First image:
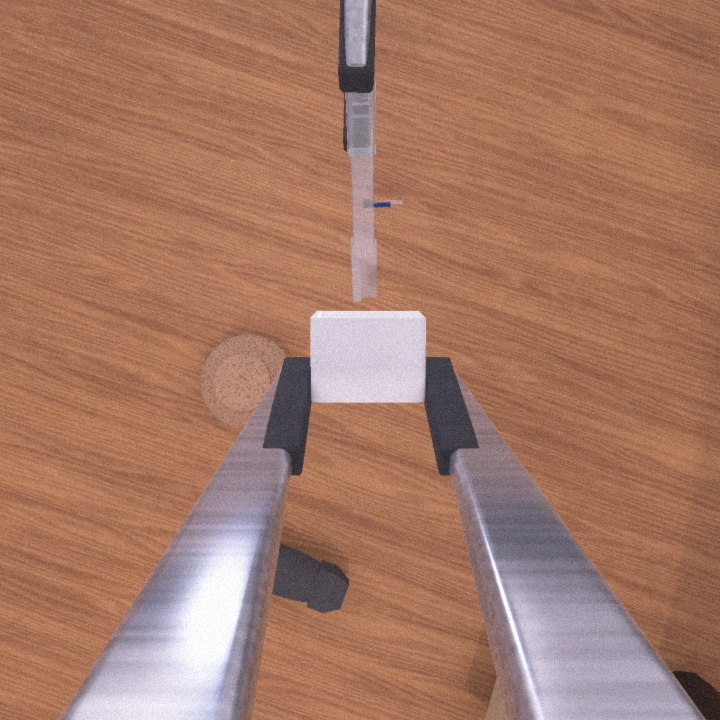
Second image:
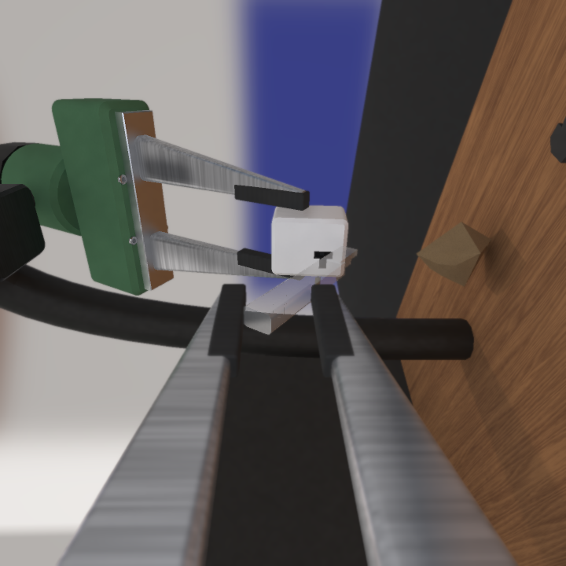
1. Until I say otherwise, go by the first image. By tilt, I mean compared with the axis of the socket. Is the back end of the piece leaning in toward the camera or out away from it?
toward
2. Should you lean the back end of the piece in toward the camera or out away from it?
away
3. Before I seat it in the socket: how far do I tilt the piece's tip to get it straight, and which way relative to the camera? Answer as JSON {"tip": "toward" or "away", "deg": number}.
{"tip": "toward", "deg": 30}
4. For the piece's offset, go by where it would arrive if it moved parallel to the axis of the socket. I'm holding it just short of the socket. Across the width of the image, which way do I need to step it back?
To the right.
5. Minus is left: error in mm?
-5 mm
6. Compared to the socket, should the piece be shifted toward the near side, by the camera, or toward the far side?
Toward the near side, 10 mm.
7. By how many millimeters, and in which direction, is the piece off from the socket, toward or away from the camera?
10 mm away from the camera
